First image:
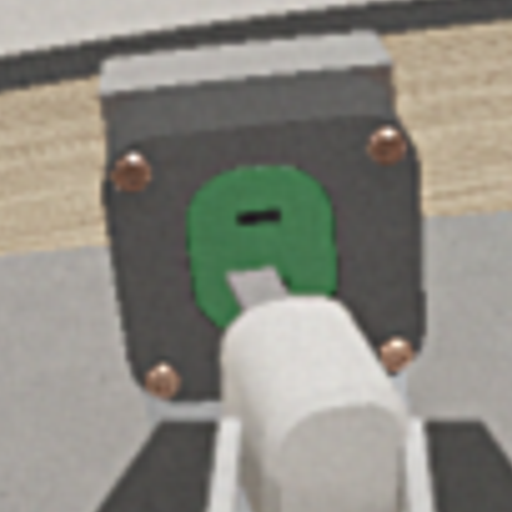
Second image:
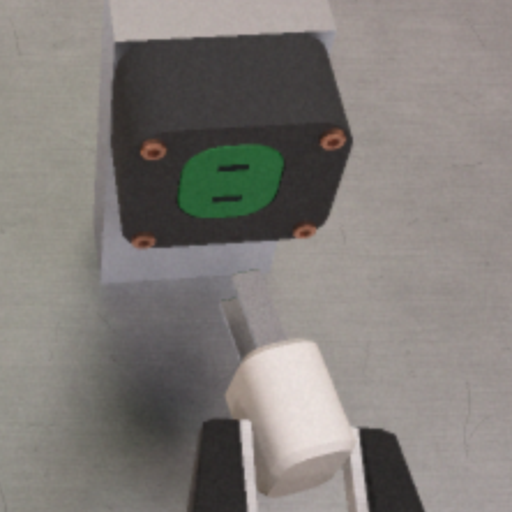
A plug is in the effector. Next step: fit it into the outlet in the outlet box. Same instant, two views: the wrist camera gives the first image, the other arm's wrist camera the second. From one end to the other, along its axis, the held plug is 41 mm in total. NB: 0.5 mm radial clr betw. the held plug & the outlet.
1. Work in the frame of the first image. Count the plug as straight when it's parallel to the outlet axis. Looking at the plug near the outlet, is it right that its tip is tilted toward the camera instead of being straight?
Yes

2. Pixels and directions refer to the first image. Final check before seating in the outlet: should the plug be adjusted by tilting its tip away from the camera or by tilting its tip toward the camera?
It should be adjusted by tilting its tip 5° away from the camera.

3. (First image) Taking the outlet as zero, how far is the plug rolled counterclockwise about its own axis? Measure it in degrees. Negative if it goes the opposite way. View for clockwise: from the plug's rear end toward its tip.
-4

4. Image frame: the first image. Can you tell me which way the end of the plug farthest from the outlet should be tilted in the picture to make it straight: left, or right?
Left

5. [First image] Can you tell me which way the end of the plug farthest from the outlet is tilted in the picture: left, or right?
Right

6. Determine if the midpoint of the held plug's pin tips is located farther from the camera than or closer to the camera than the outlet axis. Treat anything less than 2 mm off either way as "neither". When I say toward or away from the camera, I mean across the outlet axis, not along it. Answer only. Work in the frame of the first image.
closer
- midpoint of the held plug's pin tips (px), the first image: (250, 315)
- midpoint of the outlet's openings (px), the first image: (262, 253)
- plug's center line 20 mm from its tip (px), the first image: (289, 392)
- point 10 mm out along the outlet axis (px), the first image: (267, 279)
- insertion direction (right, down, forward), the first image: [-0.12, -0.48, 0.87]
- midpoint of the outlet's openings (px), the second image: (230, 183)
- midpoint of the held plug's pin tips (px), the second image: (238, 285)
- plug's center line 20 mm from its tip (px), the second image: (271, 374)
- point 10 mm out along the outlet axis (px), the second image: (237, 220)
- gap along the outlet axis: 28.2 mm
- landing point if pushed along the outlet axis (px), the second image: (217, 175)
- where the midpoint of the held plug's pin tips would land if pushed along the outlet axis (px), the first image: (239, 235)

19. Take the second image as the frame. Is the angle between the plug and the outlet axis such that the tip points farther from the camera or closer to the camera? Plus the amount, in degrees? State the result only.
6 degrees closer

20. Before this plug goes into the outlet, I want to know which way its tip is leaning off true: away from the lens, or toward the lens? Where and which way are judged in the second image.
Toward the lens

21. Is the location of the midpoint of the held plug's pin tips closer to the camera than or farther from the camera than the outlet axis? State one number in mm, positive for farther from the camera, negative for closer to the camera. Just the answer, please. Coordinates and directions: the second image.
-4.3

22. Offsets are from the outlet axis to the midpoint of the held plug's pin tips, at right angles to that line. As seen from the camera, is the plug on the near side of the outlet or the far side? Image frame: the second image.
near
